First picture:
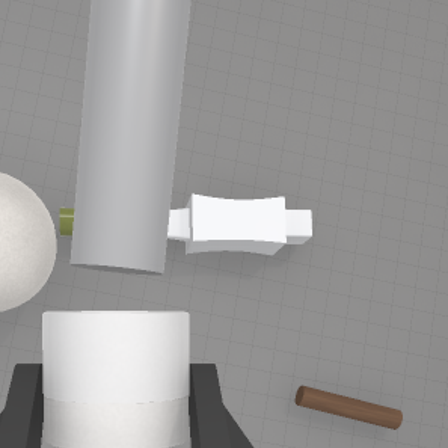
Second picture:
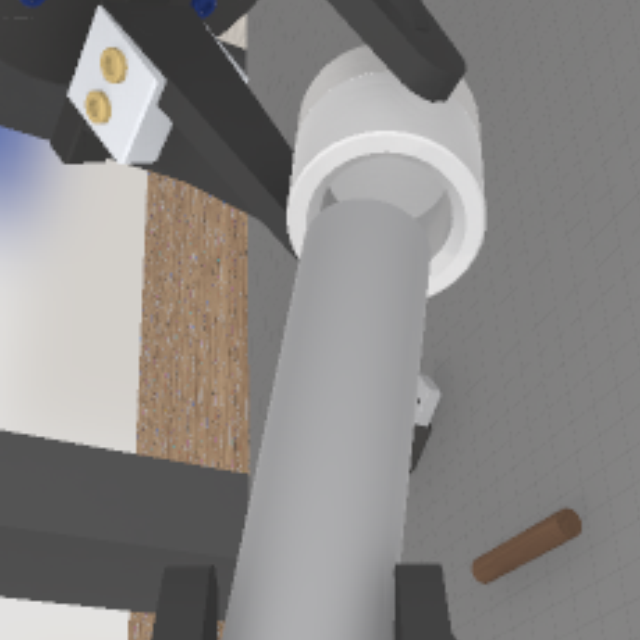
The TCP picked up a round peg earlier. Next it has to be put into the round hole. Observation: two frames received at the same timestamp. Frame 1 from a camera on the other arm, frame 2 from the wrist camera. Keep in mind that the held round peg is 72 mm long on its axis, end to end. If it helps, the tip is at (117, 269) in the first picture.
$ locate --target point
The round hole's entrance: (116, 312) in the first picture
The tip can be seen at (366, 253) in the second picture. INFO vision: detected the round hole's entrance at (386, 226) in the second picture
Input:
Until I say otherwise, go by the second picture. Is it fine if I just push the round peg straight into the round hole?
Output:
Not yet. Tilt the round peg's back end 4 deg to the right and 4 deg toward the viewer, pivoting on its tip. Move the round peg 2.5 mm to the right and 1.1 mm away from the viewer. Then slide it straight in.
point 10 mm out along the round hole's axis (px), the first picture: (116, 259)
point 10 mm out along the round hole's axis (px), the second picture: (384, 271)
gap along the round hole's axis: 7.8 mm
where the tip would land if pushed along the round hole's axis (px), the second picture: (368, 219)
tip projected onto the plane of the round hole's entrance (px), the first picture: (117, 312)

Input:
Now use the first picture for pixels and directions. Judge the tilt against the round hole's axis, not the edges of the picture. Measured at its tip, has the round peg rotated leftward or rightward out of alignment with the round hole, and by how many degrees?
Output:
Leftward, 6°

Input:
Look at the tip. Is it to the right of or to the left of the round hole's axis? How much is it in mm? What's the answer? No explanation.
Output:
right, 0.2 mm
